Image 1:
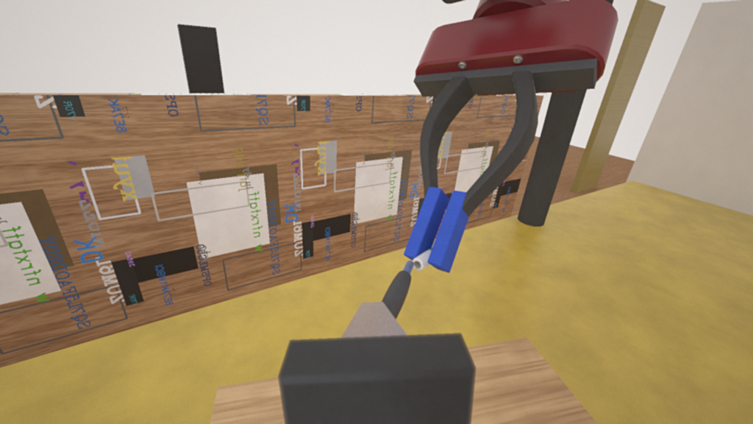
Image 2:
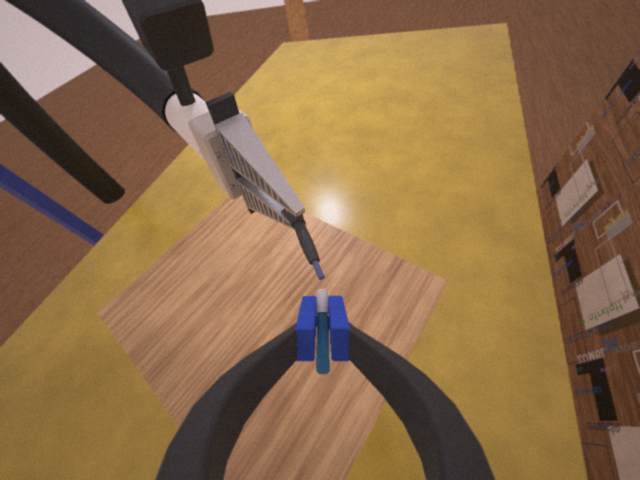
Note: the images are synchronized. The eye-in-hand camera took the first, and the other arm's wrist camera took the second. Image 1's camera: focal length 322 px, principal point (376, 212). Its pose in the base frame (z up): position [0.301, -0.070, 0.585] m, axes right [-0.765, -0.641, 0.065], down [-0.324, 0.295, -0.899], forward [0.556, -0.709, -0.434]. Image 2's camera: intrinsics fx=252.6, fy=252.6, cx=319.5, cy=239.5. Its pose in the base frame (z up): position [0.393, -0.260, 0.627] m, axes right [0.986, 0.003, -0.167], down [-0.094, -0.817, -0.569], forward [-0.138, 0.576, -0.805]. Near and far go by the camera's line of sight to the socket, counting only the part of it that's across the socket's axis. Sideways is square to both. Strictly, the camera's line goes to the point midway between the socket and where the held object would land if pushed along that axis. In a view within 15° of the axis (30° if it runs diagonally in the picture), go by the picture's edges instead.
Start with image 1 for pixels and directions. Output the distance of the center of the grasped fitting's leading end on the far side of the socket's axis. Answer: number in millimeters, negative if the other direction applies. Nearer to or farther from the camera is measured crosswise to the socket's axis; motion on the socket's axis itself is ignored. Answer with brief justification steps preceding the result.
Image 1: tip at (410, 263), socket at (417, 264)
Image 2: tip at (321, 278), socket at (322, 291)
Let g be the gap along the axis, d the offset away from image 1's camera, and s the offset downward in image 1
s ≈ -2.4 mm
In image 1 it looks 2.7 mm out along the axis: 0.66 g + 0.75 d + 0.01 s = 2.7
In image 2 it looks 7.7 mm out along the axis: 0.93 g - 0.24 d - 0.26 s = 7.7
Solving: g = 7.0 mm, d = -2.5 mm
Final answer: -2.5
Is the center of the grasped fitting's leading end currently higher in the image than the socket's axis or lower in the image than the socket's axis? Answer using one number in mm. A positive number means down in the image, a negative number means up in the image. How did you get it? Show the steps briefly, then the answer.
Tip at (410, 263), socket at (417, 264)
Gap along the axis ≈ 6.9 mm
Pushed straight in, it lands at (417, 259)
Its miss has a component of 4.6 px up in the image
Scale that way ≈ 1.93 px/mm
Offset = 4.6 / 1.93 = 2.4 mm
Final answer: -2.4
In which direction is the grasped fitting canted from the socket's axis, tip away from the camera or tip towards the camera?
away
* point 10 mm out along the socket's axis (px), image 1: (406, 272)
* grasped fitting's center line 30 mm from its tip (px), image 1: (394, 298)
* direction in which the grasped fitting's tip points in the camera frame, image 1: [0.32, -0.36, 0.88]
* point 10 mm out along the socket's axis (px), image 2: (322, 275)
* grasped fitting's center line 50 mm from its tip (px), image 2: (296, 220)
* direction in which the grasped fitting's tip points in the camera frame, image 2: [0.36, 0.75, -0.56]
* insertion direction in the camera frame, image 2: [0.01, 0.85, -0.53]
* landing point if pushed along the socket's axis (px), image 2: (322, 289)
